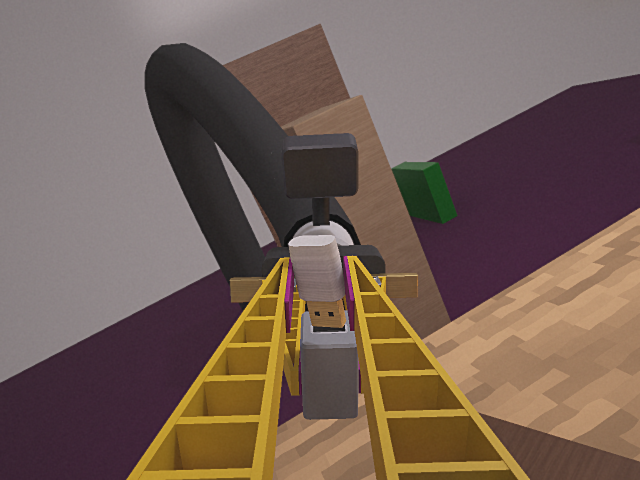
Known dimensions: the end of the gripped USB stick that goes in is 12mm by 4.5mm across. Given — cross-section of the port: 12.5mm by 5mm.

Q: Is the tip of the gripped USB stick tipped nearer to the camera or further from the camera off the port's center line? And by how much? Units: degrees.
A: Further, 2°

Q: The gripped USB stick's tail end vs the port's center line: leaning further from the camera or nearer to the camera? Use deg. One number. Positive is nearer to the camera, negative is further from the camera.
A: 2

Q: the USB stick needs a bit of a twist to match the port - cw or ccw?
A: ccw

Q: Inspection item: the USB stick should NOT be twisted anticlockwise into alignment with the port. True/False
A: False

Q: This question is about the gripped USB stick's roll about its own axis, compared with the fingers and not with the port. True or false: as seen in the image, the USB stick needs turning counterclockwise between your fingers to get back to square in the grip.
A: True

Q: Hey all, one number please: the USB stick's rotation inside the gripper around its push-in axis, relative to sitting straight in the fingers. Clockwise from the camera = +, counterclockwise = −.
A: 22°

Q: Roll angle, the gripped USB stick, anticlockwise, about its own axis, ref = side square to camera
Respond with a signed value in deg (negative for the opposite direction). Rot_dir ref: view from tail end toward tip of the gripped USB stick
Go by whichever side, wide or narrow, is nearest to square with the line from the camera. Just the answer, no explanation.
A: -27

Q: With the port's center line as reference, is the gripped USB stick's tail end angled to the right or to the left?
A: Left

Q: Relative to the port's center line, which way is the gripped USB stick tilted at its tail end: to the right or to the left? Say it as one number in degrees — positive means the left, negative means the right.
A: 9

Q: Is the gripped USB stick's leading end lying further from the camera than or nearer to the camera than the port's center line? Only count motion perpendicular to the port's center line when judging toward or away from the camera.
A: Nearer
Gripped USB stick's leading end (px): (329, 323)
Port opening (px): (329, 328)
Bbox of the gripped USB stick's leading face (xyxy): [311, 319, 346, 328]
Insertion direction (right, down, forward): [0.02, 0.93, 0.36]
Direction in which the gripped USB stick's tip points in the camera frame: [0.18, 0.91, 0.38]
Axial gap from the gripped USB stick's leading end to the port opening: 8.4 mm
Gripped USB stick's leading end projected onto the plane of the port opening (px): (329, 343)
